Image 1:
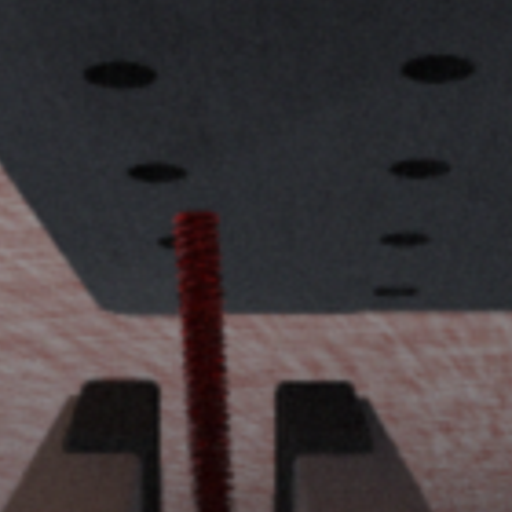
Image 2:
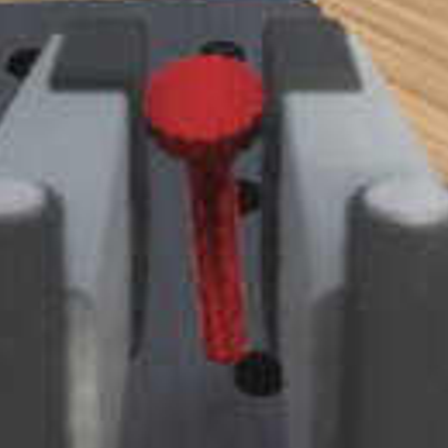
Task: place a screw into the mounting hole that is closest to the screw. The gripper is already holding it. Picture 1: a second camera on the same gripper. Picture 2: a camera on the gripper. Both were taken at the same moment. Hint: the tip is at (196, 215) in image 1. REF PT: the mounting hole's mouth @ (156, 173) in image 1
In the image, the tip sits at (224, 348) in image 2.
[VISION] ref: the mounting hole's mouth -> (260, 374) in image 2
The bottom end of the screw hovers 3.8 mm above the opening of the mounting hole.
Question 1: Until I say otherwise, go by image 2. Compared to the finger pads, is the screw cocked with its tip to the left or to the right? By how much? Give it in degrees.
right, 4°

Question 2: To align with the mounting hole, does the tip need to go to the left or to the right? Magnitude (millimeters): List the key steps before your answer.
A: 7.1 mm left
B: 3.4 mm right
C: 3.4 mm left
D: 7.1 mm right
Tip at (224, 348), mounting hole at (260, 374)
Gap along the axis ≈ 3.8 mm
Pushed straight in, it lands at (224, 373)
Its miss has a component of 36.3 px to the left
Scale that way ≈ 10.8 px/mm
Offset = 36.3 / 10.8 = 3.4 mm
Final answer: B

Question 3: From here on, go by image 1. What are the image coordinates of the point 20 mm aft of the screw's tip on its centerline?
(210, 453)

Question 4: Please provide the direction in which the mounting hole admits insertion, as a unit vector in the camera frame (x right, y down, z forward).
[0.00, -0.99, 0.16]

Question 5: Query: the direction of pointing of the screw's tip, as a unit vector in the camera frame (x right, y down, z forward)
[-0.06, -0.99, 0.16]

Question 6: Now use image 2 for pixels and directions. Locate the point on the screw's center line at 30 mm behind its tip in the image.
(205, 111)

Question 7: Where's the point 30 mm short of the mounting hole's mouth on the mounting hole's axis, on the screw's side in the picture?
(270, 146)

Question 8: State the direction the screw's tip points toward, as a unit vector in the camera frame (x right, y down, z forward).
[0.06, 0.75, 0.65]

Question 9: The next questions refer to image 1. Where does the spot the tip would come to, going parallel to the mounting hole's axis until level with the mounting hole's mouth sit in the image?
(196, 173)
